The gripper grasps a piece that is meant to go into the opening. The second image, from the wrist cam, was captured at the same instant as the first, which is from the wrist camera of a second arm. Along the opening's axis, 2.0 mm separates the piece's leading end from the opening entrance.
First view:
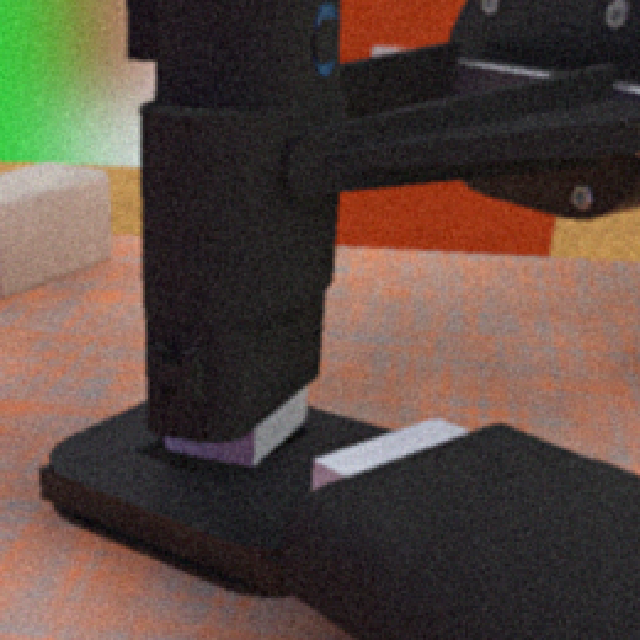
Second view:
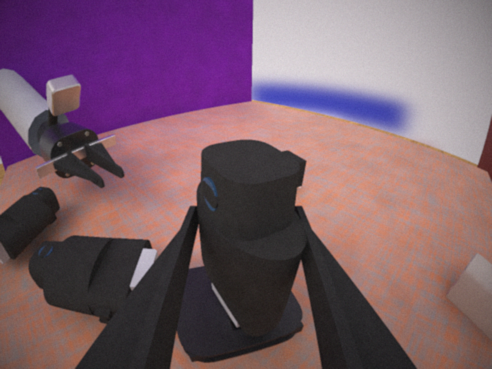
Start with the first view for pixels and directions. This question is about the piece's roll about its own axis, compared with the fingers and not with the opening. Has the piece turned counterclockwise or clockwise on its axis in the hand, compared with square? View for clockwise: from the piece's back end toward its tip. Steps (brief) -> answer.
Across its tip, its midline runs from (197,428) to (278,444)
Square in the fingers, that would run from (212,422) to (263,450)
So it's rolled about 31° counterclockwise
Answer: counterclockwise
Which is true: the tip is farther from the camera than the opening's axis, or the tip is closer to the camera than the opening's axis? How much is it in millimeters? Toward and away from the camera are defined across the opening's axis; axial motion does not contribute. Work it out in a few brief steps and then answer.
The first view: tip at (237,436), opening at (224,440)
The second view: tip at (239,301), opening at (245,301)
Let g be the gap along the axis, d the offset away from the first view's camera, and s the offset to the right in the first view
s ≈ 2.8 mm
In the first view it looks 1.0 mm out along the axis: 0.91 g + 0.42 d = 1.0
In the second view it looks -3.2 mm across the axis (right is positive): 0.83 d - 0.56 s = -3.2
Solving: g = 2.0 mm, d = -2.0 mm
Answer: 2.0 mm closer
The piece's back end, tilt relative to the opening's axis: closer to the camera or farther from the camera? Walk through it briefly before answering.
If it were straight, the piece would be seen about 65° from end-on
It's seen about 68° from end-on
Its back end leans 68 - 65 = 3° farther from the camera, so its tip points closer to the camera
Answer: farther
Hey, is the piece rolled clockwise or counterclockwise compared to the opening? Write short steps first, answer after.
Across its tip, its midline runs from (197,428) to (278,444)
Matched to the opening, that would run from (202,426) to (273,447)
So it's rolled about 13° counterclockwise
Answer: counterclockwise
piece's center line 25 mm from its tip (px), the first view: (240,321)
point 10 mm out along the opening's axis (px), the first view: (225,397)
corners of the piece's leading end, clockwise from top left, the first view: (168,450), (223,409), (302,423), (252,466)
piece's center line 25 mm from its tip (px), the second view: (241,274)
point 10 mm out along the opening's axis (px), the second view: (245,291)
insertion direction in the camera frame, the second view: [-0.01, 0.88, 0.48]
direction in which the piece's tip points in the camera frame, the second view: [-0.05, 0.86, 0.51]
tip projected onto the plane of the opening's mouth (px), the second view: (239,303)
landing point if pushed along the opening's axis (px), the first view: (237,444)
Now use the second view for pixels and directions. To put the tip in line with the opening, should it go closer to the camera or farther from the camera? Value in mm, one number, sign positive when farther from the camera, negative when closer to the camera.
+1.1
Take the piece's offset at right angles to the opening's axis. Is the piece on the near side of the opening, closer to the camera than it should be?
Yes
